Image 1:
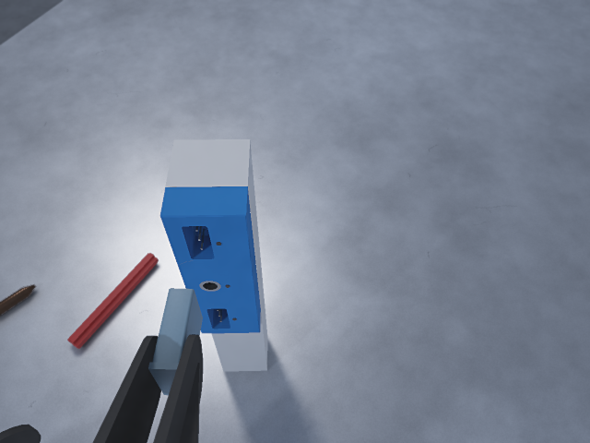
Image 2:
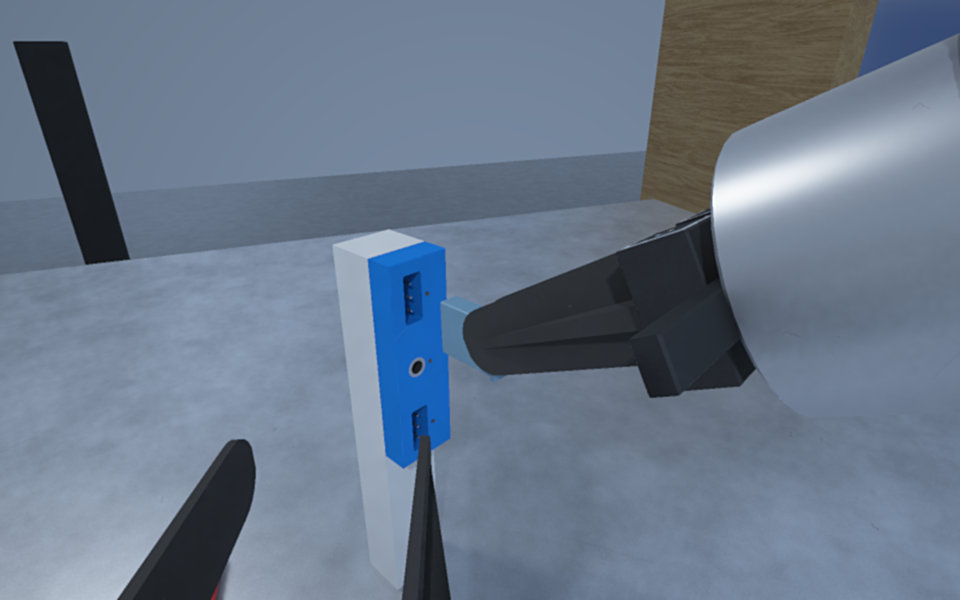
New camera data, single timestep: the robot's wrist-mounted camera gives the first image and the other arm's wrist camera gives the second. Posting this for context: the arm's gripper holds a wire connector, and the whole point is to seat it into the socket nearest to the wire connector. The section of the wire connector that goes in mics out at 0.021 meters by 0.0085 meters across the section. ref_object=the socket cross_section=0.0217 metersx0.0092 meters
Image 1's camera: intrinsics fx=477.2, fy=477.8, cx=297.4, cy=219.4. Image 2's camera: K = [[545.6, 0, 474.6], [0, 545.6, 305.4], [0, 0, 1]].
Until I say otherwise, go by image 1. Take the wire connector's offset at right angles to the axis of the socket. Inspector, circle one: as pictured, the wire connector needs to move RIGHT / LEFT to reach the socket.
Right
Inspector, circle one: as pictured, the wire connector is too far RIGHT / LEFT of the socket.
Left
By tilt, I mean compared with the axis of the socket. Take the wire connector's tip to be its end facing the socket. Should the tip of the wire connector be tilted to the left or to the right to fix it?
The tip should be tilted to the left.
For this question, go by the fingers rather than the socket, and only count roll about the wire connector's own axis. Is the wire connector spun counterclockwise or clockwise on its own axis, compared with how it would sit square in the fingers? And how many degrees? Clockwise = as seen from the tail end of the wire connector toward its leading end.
0°
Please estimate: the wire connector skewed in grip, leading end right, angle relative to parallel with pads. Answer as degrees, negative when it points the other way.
3
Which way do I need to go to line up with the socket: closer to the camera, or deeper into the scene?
Closer to the camera.
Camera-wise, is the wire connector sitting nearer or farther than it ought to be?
farther
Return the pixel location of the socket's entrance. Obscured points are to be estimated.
[198, 243]
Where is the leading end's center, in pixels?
[186, 303]
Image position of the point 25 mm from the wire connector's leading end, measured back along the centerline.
[172, 374]
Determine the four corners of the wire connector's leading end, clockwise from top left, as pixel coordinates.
[168, 287], [194, 288], [203, 318], [179, 317]
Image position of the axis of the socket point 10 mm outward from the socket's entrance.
[196, 266]
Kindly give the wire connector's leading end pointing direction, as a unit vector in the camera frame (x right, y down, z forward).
[0.03, -0.78, 0.63]
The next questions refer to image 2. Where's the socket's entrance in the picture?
[413, 298]
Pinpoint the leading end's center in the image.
[449, 324]
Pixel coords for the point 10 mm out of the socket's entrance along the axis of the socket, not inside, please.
[429, 306]
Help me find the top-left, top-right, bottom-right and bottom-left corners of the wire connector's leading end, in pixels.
[439, 301], [457, 295], [459, 345], [442, 352]
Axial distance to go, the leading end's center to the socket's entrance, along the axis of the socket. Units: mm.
23.4 mm
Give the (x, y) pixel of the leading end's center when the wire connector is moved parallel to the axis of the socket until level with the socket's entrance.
[409, 305]
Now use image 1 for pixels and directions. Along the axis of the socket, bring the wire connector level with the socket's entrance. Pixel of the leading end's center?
[193, 247]
